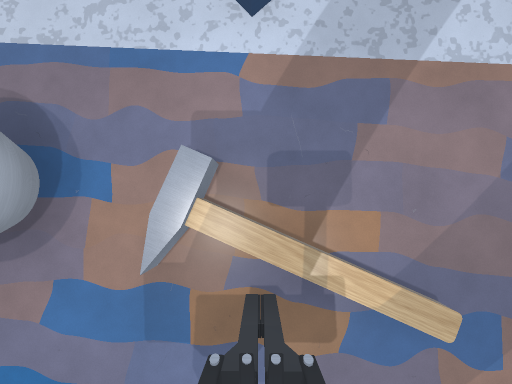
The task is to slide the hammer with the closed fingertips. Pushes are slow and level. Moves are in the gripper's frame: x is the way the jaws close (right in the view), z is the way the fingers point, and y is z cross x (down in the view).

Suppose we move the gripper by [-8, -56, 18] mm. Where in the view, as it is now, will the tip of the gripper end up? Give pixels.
[248, 214]

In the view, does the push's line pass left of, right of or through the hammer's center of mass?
Right of it

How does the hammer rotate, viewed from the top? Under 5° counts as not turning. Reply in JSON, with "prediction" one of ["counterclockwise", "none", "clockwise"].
{"prediction": "counterclockwise"}

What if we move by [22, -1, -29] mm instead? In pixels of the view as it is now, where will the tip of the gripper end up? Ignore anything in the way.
[301, 339]

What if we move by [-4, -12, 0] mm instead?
[253, 285]

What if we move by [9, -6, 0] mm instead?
[274, 293]
